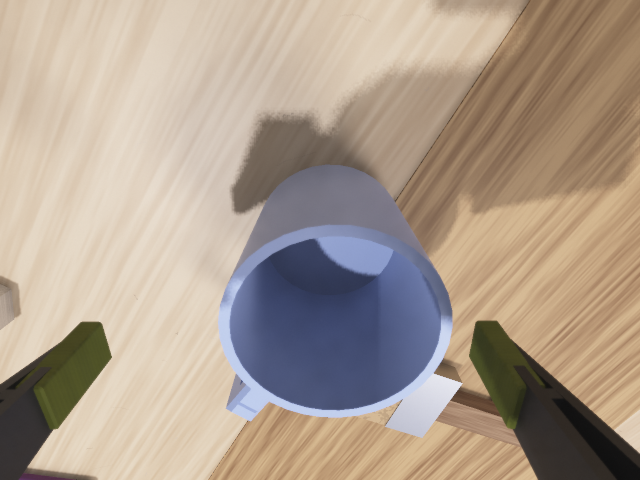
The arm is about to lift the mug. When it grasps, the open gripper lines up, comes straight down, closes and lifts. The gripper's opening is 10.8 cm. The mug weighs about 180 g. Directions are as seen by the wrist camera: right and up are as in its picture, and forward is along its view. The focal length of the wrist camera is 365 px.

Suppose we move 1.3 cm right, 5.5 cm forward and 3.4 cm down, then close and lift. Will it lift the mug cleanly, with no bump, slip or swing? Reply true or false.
true

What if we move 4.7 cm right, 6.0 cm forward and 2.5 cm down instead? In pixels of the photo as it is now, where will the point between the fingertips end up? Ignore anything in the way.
(401, 357)
